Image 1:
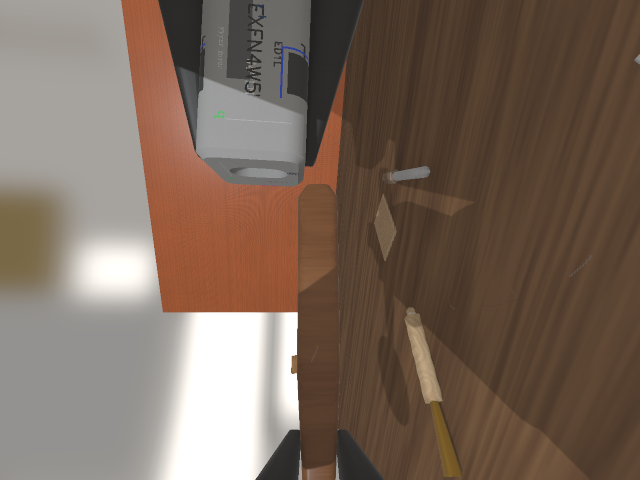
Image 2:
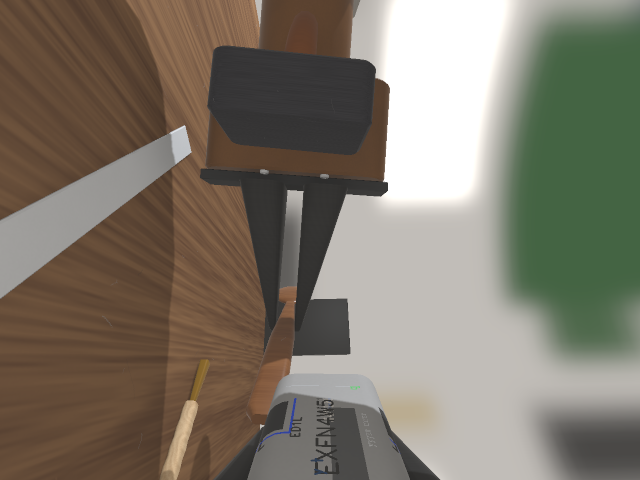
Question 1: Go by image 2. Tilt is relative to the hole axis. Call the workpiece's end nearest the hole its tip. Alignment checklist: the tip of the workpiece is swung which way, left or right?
right

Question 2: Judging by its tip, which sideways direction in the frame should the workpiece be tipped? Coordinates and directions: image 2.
Left

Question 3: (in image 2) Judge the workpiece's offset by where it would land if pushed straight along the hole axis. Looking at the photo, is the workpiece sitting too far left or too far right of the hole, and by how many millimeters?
Too far left, 19.4 mm

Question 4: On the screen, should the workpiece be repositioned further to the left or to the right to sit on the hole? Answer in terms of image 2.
It should be repositioned further to the right.

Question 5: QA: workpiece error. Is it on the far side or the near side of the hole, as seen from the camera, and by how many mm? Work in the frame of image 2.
Far side, 3.4 mm

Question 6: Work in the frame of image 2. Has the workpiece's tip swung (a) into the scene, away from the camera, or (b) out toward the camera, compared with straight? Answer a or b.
a
